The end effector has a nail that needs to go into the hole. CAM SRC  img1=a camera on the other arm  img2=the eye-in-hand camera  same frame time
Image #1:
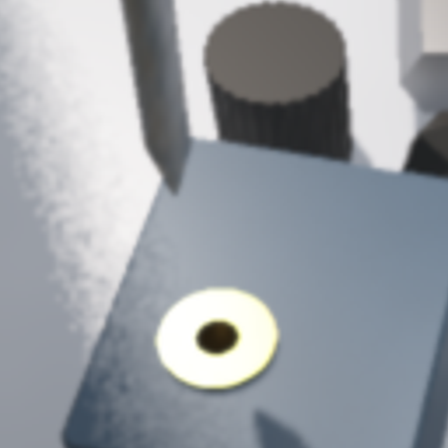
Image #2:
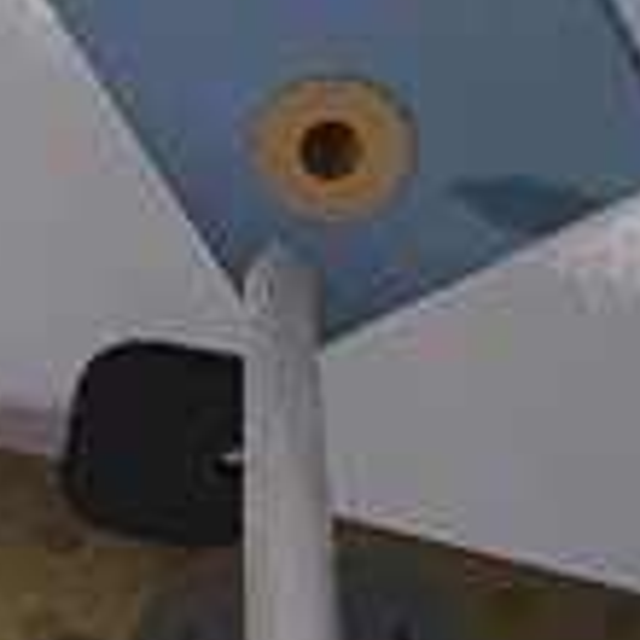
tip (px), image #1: (174, 193)
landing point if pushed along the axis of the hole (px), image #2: (270, 125)
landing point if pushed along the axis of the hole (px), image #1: (200, 301)
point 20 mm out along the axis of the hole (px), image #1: (195, 244)
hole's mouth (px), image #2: (331, 150)
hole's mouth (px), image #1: (217, 337)
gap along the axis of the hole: 22.6 mm
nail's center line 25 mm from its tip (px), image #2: (282, 389)
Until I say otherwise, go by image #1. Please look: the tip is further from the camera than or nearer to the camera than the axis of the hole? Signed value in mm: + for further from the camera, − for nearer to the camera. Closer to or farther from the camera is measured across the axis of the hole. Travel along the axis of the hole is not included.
6.3
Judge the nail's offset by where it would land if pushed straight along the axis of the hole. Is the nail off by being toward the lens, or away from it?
Away from the lens, 6.3 mm.
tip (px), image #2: (275, 243)
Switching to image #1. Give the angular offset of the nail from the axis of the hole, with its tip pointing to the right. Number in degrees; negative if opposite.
-4
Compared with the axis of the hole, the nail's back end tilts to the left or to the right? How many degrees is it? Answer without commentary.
right, 4°
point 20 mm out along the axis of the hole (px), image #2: (342, 255)
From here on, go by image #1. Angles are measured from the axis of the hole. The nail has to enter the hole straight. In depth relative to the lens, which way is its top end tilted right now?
Away from the lens
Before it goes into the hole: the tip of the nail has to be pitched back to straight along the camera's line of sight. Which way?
Away from the lens
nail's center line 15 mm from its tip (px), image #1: (161, 100)
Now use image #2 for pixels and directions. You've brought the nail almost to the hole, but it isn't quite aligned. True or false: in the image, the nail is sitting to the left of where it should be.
True
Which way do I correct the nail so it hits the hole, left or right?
right
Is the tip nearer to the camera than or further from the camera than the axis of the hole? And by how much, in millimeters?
nearer, 3.1 mm
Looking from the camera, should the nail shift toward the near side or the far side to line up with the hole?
Far side
